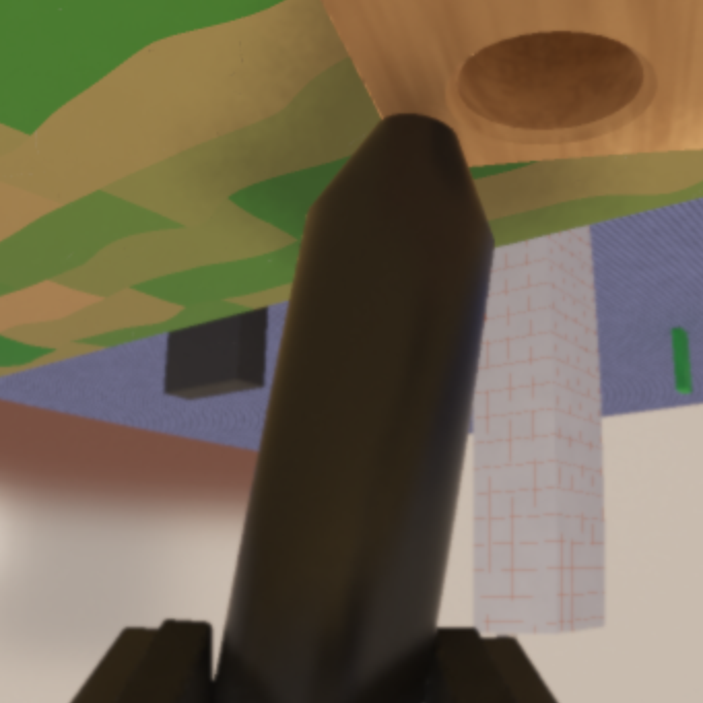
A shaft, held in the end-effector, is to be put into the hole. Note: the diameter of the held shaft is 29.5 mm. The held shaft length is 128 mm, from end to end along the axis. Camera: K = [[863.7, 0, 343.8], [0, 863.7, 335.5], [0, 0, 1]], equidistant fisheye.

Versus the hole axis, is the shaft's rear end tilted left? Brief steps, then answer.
Tip at [416, 135]
50 mm back along its center line: [364, 437]
If it were straight, that would be at [418, 442]
The difference has a component of 52.5 px left
At about 6.87 px/mm, that's 52.5 / 6.87 = 7.6 mm
Its rear end leans asin(7.6 / 50) = 9° that way, so its tip points right
So: Yes
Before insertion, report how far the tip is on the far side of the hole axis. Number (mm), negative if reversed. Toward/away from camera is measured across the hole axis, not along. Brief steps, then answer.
Tip at [416, 135], hole at [551, 93]
Gap along the axis ≈ 5.5 mm
Pushed straight in, it lands at [416, 106]
Its miss has a component of 6.9 px away from the camera
Scale that way ≈ 3.18 px/mm
Offset = 6.9 / 3.18 = 2.2 mm
So: 2.2
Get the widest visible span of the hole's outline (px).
188 px
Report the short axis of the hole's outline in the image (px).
99 px
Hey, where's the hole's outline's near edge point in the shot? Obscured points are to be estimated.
[555, 39]
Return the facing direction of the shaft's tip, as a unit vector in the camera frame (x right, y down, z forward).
[0.18, -0.95, 0.27]
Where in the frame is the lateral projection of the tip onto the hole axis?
[554, 123]
